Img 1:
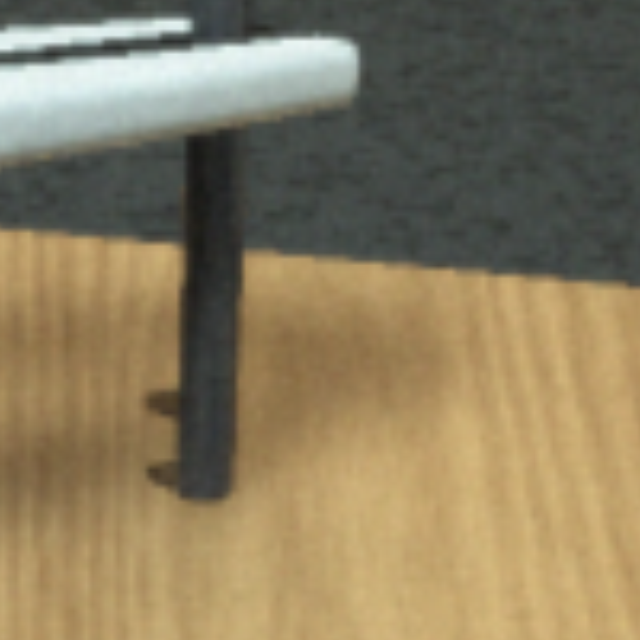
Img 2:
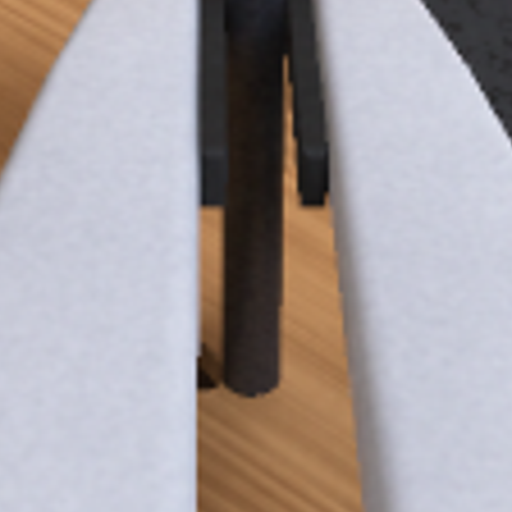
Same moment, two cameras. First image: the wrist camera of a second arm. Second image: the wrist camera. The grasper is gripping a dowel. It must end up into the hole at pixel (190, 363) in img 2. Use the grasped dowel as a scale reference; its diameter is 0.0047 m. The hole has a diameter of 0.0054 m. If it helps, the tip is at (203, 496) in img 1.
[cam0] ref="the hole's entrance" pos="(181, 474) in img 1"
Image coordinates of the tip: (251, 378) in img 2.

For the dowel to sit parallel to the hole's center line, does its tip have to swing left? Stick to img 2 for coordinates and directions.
Yes

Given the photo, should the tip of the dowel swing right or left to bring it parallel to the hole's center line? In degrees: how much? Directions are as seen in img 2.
15 degrees left
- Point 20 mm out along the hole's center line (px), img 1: (221, 238)
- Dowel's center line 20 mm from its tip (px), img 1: (213, 238)
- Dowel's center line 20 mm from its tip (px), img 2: (253, 163)
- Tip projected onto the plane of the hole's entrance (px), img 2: (249, 385)
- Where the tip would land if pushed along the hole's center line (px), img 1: (202, 503)
